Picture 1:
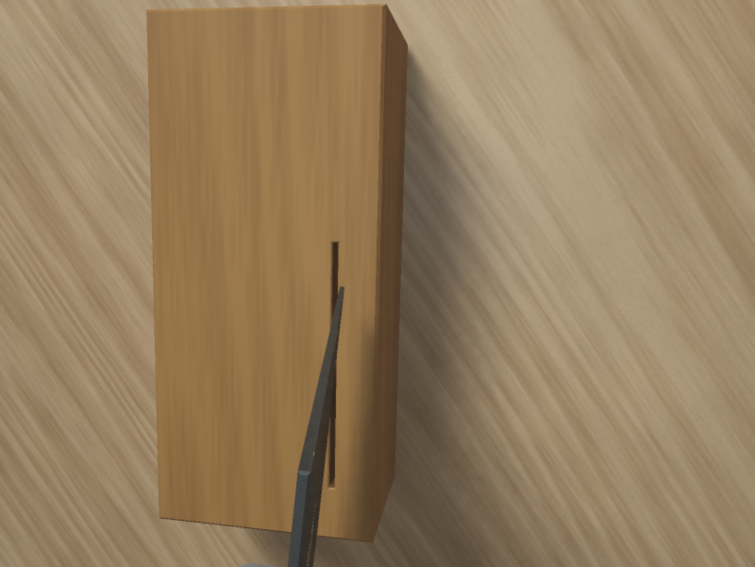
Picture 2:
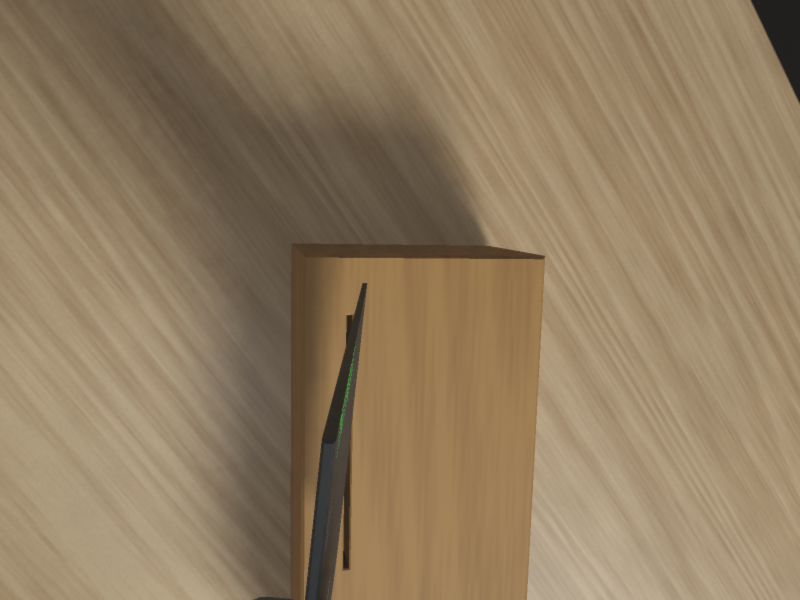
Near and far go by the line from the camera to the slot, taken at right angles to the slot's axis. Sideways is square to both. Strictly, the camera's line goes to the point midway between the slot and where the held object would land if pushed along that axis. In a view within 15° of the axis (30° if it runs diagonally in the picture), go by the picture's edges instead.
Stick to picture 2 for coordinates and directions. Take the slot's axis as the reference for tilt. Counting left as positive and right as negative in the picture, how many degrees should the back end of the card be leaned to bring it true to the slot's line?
-10°

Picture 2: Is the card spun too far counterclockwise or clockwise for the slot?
Clockwise

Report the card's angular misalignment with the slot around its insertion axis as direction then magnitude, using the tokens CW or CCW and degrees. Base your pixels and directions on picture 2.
CW 5

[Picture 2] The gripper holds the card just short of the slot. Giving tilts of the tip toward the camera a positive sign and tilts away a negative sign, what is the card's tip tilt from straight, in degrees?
-4°

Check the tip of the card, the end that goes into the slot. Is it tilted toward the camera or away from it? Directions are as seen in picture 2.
Away from it

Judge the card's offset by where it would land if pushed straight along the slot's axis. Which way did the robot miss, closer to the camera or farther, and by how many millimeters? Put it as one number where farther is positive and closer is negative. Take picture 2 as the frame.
-7.5 mm
